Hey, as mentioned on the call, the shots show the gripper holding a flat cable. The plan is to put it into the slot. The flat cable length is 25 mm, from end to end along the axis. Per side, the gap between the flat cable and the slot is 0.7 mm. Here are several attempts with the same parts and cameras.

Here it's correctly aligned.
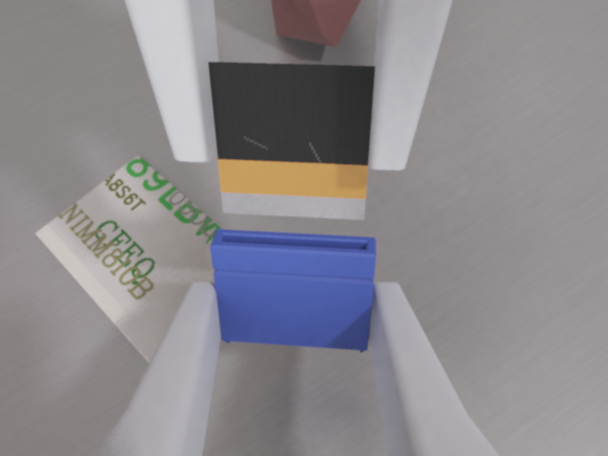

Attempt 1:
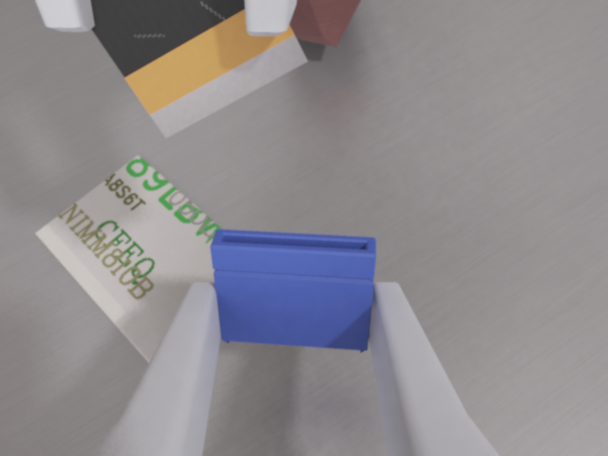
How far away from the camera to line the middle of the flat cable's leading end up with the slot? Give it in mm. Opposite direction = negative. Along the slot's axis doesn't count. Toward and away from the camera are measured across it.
0.2
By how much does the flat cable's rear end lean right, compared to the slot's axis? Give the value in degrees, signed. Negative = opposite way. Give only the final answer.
-26
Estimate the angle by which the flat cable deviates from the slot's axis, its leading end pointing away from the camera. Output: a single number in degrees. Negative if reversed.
-5
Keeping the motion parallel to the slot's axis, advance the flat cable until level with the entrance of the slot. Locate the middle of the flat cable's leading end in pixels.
(246, 243)
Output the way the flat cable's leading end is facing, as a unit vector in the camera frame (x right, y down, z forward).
[0.46, 0.75, 0.48]

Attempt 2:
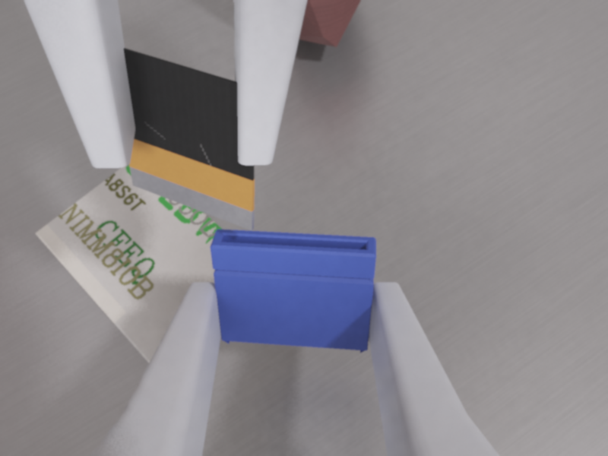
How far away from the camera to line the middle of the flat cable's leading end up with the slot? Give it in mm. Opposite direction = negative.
-3.9
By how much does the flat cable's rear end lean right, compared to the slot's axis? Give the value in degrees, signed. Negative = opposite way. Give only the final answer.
3
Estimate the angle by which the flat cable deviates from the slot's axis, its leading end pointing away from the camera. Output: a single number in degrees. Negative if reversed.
7
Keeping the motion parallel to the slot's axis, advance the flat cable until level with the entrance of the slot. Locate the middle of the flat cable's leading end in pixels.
(195, 234)
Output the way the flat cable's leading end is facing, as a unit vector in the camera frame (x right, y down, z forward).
[-0.06, 0.73, 0.68]

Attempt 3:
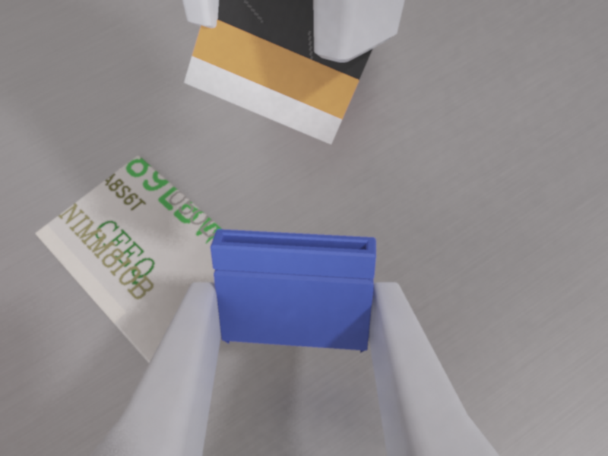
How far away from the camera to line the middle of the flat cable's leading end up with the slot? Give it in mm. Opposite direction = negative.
-0.7
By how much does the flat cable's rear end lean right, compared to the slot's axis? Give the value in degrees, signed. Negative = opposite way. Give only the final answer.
22
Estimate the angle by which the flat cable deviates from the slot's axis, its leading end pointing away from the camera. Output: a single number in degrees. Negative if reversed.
-7
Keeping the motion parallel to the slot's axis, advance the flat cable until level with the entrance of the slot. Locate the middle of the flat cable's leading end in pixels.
(265, 239)
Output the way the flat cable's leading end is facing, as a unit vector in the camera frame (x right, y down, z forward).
[-0.36, 0.82, 0.44]

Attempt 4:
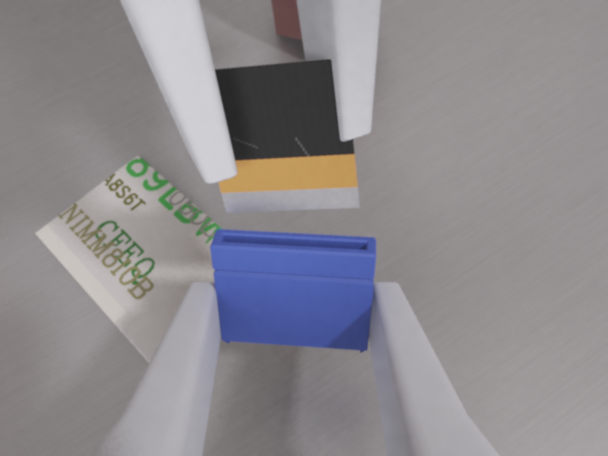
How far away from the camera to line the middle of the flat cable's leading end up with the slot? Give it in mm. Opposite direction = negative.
-3.9
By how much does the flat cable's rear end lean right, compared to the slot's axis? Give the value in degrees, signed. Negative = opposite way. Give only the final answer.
-8
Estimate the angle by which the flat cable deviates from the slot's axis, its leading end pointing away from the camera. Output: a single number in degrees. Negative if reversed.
-1
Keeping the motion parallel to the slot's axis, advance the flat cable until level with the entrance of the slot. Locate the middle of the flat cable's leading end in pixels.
(291, 227)
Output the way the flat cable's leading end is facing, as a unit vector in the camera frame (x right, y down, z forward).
[0.14, 0.81, 0.57]

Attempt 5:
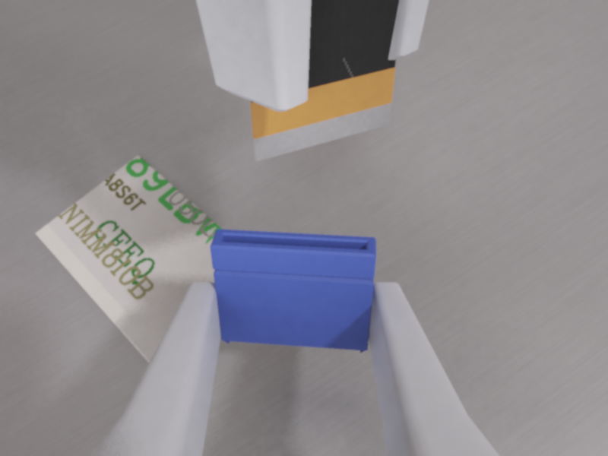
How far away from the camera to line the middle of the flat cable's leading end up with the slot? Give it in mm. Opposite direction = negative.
-3.5
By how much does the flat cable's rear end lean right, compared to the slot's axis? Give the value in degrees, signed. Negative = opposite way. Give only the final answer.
0
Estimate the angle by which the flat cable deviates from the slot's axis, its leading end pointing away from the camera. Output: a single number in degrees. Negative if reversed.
7
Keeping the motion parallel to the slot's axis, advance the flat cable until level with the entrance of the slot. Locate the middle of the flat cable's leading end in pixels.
(322, 228)
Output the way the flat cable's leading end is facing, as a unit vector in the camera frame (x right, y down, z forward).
[0.02, 0.73, 0.68]

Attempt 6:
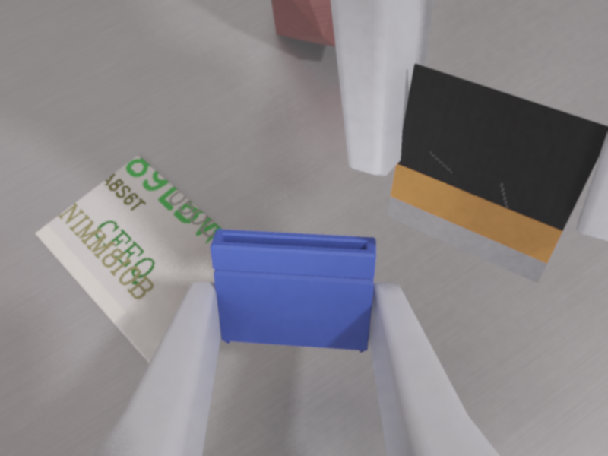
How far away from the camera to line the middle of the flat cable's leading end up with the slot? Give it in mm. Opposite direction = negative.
8.0
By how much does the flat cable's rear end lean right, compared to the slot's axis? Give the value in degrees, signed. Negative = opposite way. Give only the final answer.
3
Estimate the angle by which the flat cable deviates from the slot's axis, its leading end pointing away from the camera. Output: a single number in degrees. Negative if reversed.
9
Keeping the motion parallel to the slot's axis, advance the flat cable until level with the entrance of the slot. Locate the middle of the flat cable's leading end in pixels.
(451, 286)
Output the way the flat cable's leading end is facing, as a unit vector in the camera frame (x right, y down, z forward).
[-0.02, 0.70, 0.71]

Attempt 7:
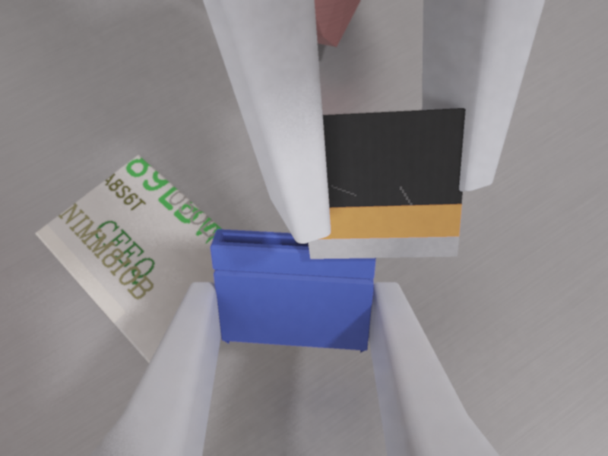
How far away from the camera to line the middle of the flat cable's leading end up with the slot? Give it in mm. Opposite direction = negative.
4.6
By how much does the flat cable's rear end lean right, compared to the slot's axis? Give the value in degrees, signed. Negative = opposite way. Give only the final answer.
-5
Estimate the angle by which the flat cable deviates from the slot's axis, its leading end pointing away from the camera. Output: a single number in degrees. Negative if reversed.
2
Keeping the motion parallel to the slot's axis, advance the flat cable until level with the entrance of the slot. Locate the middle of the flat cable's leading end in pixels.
(382, 262)
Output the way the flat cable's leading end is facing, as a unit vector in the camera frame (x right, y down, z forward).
[0.11, 0.78, 0.61]
